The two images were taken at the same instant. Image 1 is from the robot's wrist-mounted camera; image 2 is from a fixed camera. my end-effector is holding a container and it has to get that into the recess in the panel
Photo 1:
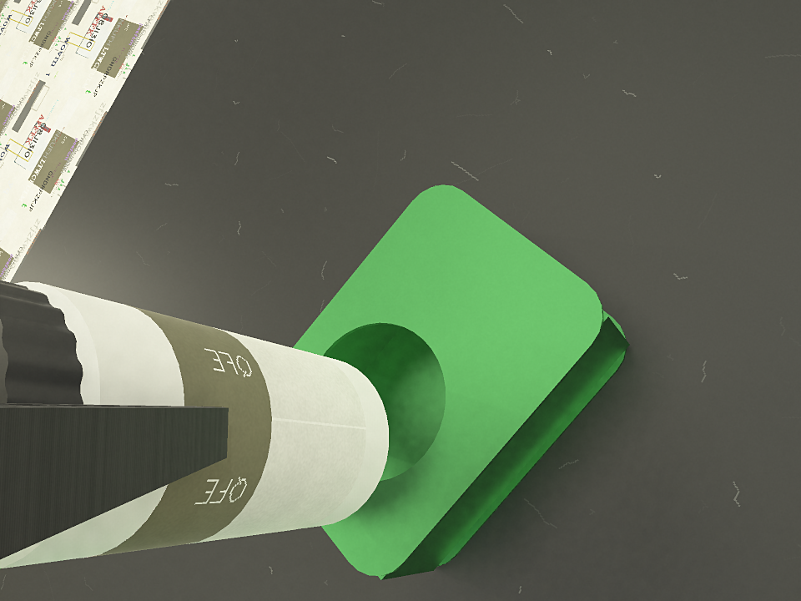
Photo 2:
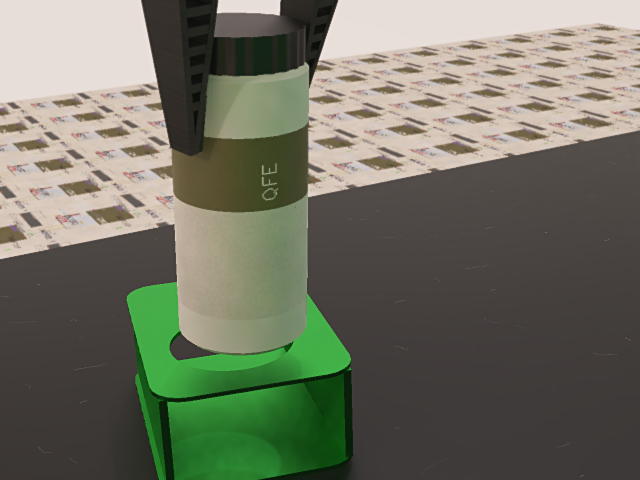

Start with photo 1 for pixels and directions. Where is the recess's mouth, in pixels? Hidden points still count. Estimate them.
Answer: (372, 399)

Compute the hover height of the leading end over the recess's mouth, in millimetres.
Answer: 12.9

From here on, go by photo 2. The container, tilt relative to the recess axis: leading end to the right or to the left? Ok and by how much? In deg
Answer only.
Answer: 2° left

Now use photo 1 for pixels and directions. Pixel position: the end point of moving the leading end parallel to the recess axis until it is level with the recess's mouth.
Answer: (343, 443)

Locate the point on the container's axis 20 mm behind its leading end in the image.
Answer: (278, 437)

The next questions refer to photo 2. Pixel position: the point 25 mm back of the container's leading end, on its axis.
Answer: (242, 264)

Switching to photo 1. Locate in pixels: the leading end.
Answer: (320, 440)

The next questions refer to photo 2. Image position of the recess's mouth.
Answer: (231, 341)

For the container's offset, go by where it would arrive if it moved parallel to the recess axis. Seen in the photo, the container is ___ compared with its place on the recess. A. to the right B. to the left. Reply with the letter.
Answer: A

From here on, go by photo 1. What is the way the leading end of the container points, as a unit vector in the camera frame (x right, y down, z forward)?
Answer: [0.44, 0.21, 0.87]

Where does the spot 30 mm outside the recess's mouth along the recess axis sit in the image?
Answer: (318, 384)

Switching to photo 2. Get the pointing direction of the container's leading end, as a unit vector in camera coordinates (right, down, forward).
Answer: [-0.01, 0.92, 0.38]

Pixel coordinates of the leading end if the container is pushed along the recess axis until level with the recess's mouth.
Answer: (245, 358)

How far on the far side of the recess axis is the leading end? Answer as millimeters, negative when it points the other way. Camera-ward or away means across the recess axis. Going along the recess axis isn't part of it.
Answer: -15.3

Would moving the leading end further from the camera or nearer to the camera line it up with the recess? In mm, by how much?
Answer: 15.3 mm further

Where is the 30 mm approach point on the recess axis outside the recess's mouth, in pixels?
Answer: (226, 269)

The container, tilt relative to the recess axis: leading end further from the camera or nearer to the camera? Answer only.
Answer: further

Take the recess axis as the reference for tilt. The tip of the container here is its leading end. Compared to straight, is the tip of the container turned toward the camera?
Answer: No

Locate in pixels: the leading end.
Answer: (243, 327)
